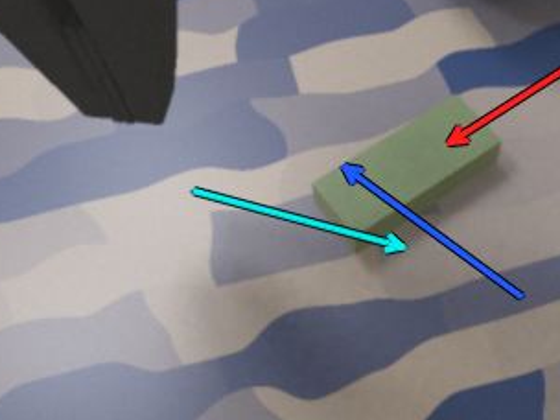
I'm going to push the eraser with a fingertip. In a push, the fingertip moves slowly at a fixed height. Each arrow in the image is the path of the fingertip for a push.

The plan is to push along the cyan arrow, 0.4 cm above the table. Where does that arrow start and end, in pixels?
From (194, 191) to (402, 246)

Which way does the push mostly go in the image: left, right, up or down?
right

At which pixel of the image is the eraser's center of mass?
(407, 172)

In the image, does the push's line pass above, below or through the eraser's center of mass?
Below it

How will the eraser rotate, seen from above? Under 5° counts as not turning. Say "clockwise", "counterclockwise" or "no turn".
counterclockwise
